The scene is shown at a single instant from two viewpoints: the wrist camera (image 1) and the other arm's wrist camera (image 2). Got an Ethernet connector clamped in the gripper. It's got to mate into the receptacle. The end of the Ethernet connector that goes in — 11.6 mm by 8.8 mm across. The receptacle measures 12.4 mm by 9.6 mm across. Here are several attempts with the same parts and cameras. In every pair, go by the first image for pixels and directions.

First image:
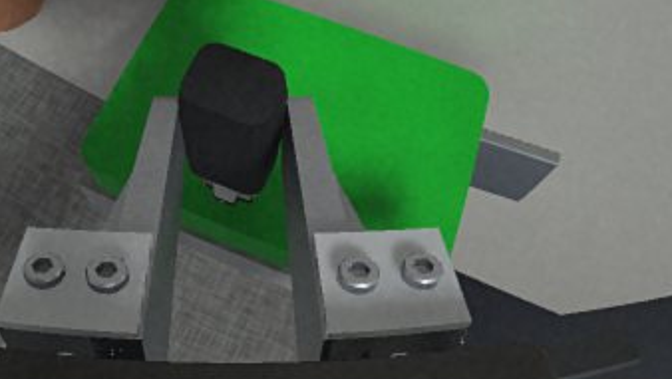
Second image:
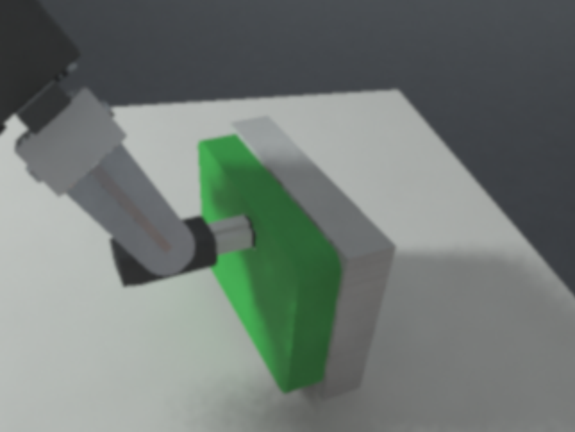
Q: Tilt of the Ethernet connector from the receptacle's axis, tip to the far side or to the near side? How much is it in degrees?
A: 0°
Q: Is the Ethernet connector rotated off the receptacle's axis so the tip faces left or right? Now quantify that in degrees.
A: 0°
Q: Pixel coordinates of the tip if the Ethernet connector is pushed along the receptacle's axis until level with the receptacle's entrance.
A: [232, 182]

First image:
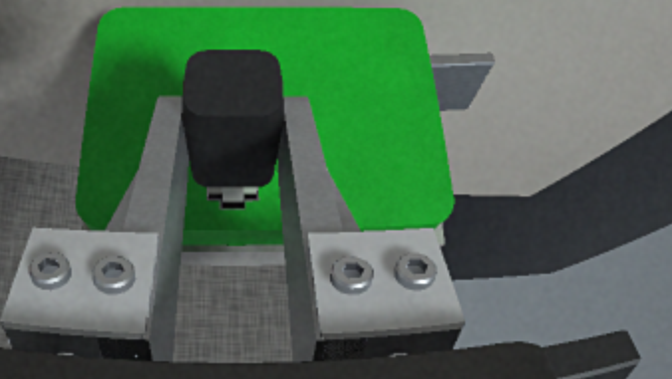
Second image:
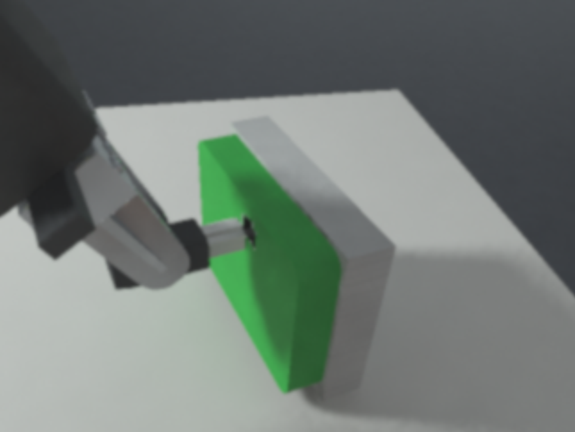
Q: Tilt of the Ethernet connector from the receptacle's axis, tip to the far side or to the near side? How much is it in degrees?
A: 0°
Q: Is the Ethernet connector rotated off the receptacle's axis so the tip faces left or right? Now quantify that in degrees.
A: 0°
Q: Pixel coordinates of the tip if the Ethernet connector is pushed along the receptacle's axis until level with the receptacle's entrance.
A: [232, 186]

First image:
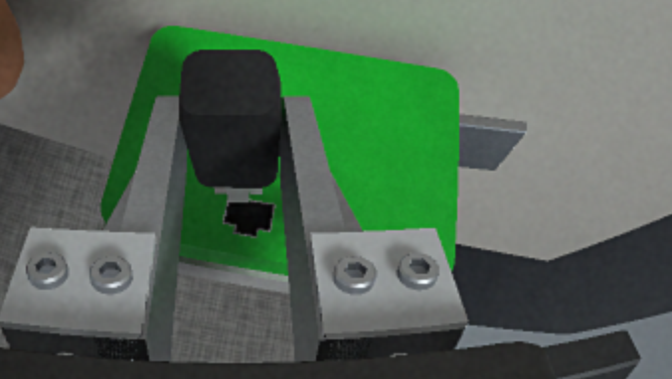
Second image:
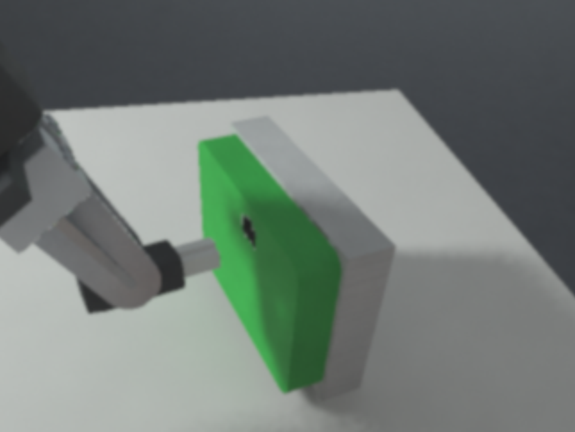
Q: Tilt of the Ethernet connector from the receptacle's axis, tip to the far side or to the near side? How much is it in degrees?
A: 0°
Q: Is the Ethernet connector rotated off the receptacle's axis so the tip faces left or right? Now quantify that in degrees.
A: right, 3°
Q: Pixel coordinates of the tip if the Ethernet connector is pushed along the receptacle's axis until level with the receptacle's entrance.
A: [238, 200]
